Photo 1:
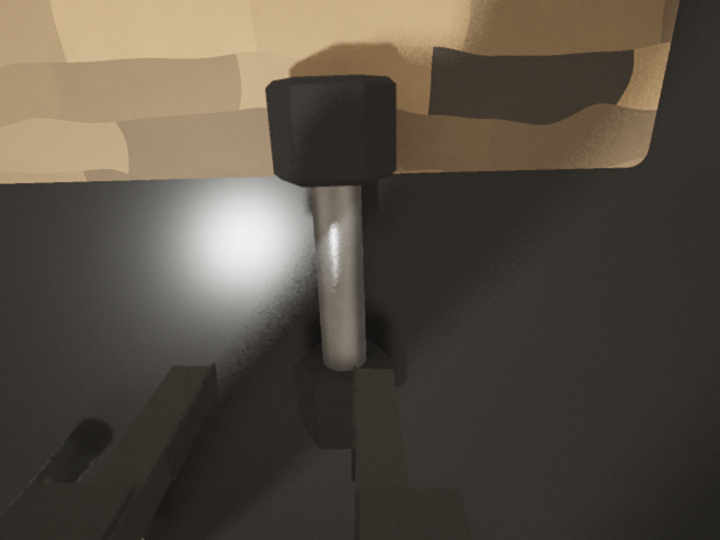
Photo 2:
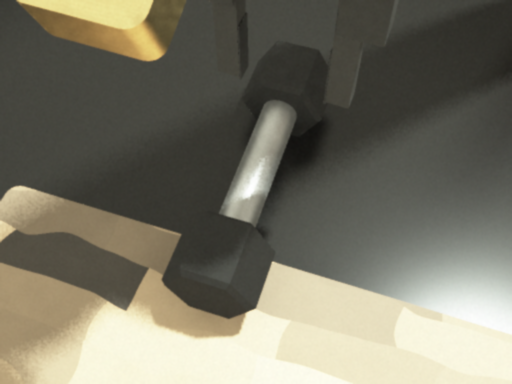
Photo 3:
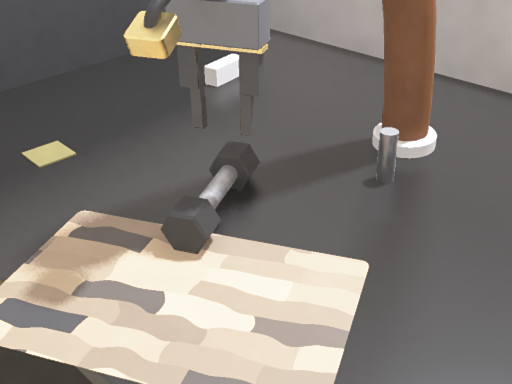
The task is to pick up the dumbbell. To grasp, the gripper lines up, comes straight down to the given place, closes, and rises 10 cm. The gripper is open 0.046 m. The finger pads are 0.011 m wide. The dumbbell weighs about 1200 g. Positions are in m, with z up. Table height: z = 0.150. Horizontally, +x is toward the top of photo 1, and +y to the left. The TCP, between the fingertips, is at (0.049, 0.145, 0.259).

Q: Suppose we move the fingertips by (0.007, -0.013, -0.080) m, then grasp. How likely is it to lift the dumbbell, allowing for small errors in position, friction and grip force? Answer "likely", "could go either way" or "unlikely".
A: could go either way
